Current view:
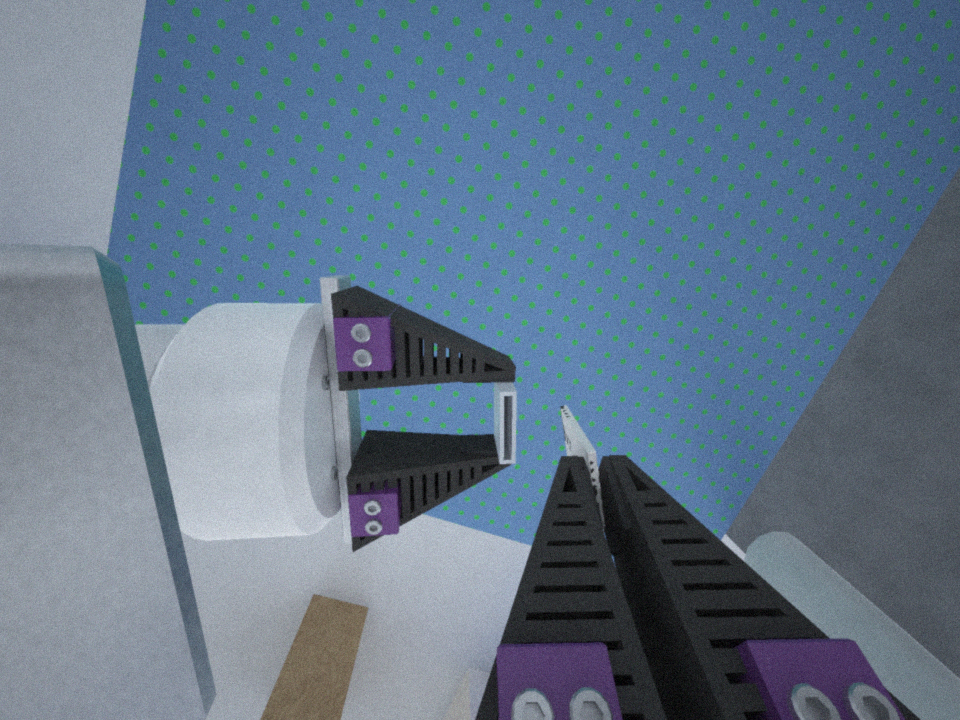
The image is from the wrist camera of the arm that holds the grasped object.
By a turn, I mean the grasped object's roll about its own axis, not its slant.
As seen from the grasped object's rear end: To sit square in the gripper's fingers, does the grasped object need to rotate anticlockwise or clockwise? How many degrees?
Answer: Clockwise, 10 degrees
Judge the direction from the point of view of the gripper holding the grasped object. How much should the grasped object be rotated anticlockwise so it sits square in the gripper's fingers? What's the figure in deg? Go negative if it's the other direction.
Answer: -10
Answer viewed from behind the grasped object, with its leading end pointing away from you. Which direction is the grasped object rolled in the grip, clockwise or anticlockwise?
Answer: Anticlockwise
